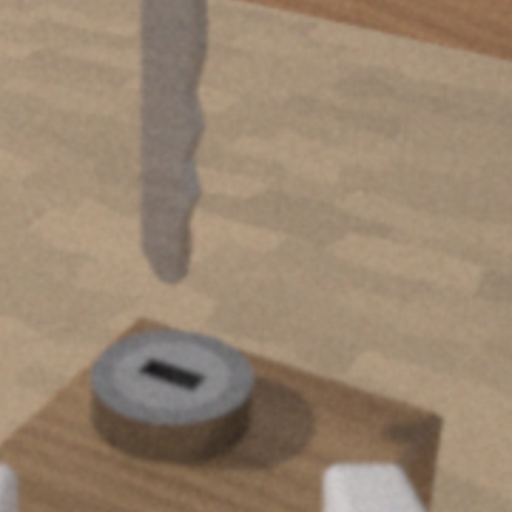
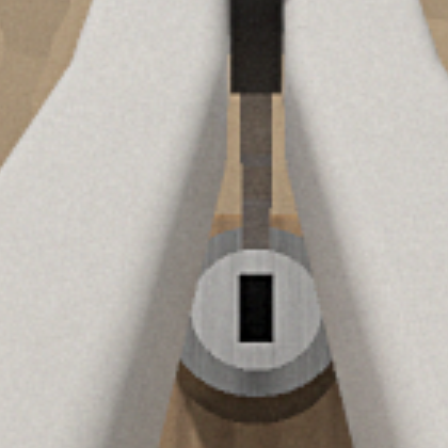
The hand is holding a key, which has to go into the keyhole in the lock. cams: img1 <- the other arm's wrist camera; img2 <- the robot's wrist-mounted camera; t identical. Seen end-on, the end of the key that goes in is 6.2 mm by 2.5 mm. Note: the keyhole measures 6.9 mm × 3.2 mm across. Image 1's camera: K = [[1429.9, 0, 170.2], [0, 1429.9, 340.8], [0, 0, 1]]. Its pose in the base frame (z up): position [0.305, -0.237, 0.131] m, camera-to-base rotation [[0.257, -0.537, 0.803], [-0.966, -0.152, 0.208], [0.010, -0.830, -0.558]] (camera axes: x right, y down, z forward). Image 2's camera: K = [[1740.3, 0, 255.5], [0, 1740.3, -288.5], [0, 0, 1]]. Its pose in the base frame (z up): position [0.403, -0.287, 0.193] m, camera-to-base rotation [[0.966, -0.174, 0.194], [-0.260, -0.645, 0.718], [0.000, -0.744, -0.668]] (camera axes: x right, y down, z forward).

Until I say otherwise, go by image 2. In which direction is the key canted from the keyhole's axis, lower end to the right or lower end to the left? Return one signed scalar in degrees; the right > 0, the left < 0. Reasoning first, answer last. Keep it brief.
Lower end at (256, 239)
30 mm back along its center line: (256, 27)
If it were straight, that would be at (256, 28)
The difference has a component of 0.2 px to the left
At about 13.02 px/mm, that's 0.2 / 13.02 = 0.0 mm
Its rear end leans asin(0.0 / 30) = 0° that way
Final answer: 0
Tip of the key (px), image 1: (173, 278)
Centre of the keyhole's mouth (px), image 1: (171, 374)
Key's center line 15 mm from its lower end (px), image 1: (175, 142)
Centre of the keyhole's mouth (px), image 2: (256, 308)
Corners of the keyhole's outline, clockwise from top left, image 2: (239, 274), (273, 274), (273, 342), (238, 342)
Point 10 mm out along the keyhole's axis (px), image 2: (256, 250)
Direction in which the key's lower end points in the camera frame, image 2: [0.00, 0.74, 0.67]
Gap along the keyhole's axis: 11.9 mm
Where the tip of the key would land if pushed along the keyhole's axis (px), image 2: (256, 308)
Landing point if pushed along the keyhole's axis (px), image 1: (172, 374)
